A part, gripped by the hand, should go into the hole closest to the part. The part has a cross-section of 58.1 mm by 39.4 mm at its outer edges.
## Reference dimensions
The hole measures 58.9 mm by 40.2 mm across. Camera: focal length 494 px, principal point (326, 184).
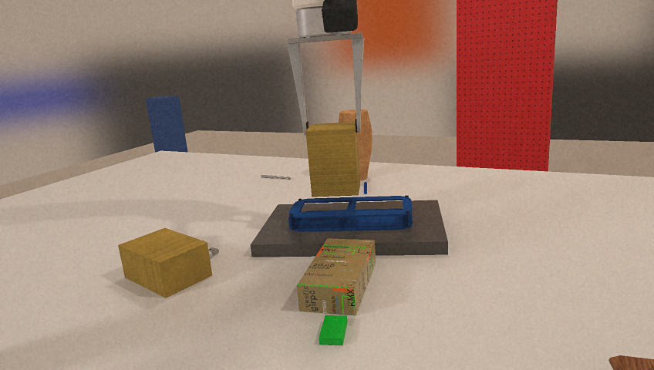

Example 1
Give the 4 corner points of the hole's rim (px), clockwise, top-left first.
(304, 201), (349, 200), (346, 210), (298, 212)
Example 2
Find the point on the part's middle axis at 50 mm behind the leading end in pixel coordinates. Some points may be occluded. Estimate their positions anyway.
(333, 152)
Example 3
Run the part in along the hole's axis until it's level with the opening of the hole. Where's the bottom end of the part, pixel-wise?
(337, 203)
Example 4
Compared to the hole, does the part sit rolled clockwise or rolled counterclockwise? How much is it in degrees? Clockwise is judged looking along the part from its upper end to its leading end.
Counterclockwise, 1°
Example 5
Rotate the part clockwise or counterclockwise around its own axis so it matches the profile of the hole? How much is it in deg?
Clockwise, 1°
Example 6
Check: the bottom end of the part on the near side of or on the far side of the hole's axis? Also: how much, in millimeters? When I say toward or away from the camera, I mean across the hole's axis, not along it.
Hard to tell from this view: somewhere between 1 mm to the near side and 16 mm to the far side. I'd look again from closer, or from another side.
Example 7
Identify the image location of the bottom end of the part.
(336, 191)
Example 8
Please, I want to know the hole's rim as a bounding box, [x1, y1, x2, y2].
[298, 200, 349, 212]
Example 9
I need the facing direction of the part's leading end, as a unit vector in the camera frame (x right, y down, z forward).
[0.08, 0.95, 0.30]
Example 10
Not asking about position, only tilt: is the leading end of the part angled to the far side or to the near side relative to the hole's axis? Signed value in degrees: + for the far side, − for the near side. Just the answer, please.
1
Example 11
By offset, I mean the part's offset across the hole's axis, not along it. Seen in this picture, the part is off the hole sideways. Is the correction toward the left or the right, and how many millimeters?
Toward the left, 17 mm
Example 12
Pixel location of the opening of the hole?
(324, 206)
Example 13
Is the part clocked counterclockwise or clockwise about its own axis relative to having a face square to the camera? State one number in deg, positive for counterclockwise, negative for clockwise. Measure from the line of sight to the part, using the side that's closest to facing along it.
-7
